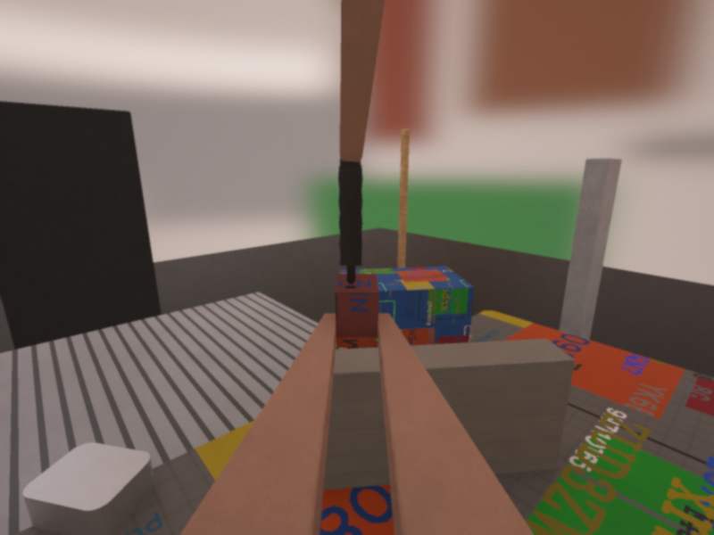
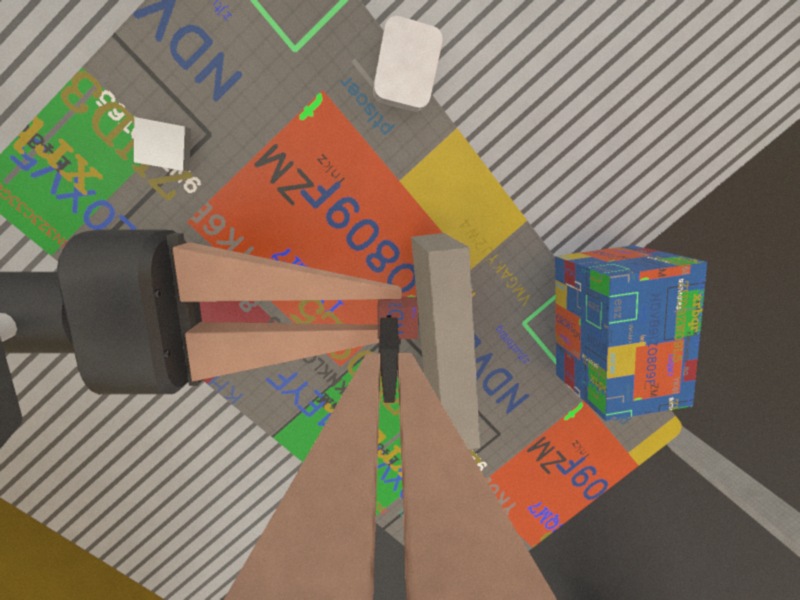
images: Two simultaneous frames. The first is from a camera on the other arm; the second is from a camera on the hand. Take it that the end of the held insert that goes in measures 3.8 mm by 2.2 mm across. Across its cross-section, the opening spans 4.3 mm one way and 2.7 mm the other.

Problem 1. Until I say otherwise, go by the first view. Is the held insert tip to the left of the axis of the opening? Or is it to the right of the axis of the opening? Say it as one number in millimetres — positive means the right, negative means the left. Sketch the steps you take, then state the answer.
Tip at [351, 283], opening at [350, 287]
Gap along the axis ≈ 1.7 mm
Pushed straight in, it lands at [351, 287]
Its miss has a component of 0.3 px to the right
Scale that way ≈ 2.3 px/mm
Offset = 0.3 / 2.3 = 0.1 mm
Answer: 0.1
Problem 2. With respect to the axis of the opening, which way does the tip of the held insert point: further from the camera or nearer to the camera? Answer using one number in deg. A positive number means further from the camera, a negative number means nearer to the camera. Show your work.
Tip at [351, 283]
30 mm back along its center line: [350, 215]
If it were straight, that would be at [350, 215]
The difference has a component of 0.0 px further from the camera
At about 0.54 px/mm, that's 0.0 / 0.54 = 0.0 mm
Its back end leans asin(0.0 / 30) = 0° that way
Answer: 0
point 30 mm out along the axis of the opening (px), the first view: [350, 219]
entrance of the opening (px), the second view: [389, 318]
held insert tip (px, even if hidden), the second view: [388, 320]
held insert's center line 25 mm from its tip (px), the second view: [389, 336]
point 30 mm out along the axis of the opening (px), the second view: [389, 338]
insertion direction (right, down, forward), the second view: [-0.03, -0.28, 0.96]
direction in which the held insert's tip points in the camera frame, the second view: [-0.03, -0.28, 0.96]
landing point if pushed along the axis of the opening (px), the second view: [388, 319]
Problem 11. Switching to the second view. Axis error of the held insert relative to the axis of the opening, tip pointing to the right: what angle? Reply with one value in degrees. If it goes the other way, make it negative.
0
